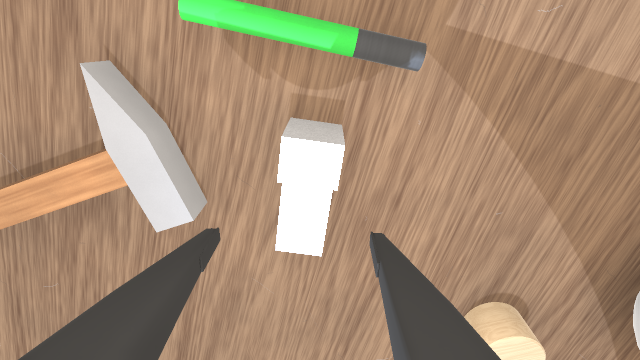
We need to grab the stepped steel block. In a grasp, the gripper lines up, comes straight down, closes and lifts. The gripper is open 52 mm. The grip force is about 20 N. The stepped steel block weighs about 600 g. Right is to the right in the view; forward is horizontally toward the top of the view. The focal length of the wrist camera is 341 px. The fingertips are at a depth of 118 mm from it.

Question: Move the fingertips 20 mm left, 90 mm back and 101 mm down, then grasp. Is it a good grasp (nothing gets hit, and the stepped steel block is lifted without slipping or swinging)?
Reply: No

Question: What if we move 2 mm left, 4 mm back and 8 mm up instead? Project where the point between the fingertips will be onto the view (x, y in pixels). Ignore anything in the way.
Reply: [286, 258]

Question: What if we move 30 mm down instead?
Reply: [301, 199]

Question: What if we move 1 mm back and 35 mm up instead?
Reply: [282, 311]

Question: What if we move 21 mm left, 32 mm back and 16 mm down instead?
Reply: [250, 278]

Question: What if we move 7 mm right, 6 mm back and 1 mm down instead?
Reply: [313, 250]

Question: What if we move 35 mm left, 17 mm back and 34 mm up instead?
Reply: [156, 354]

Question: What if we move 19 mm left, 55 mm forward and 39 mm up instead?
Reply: [158, 85]

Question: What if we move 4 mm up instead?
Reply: [293, 242]
